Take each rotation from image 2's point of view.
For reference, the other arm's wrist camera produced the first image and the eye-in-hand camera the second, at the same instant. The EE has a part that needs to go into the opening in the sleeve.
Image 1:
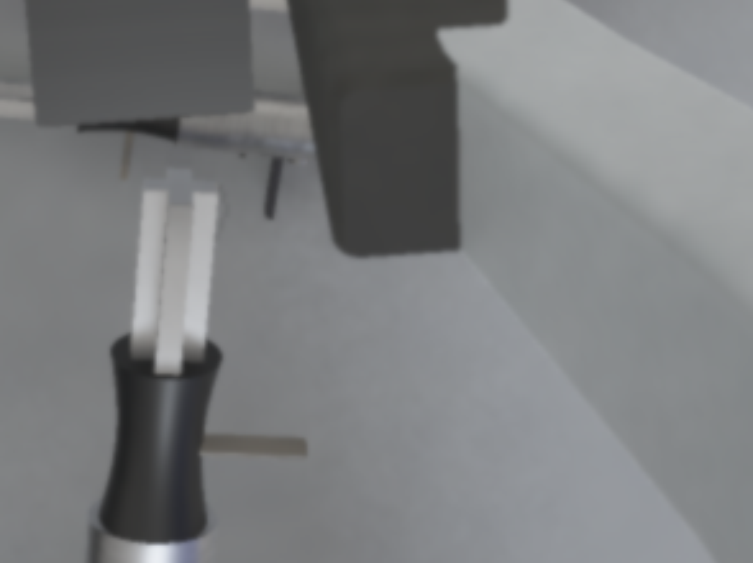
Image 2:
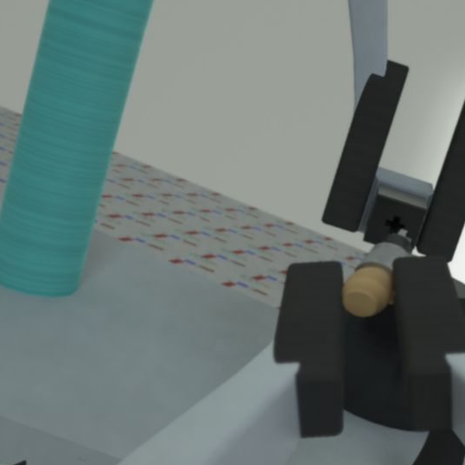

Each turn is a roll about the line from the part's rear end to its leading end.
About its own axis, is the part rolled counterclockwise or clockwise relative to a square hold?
clockwise
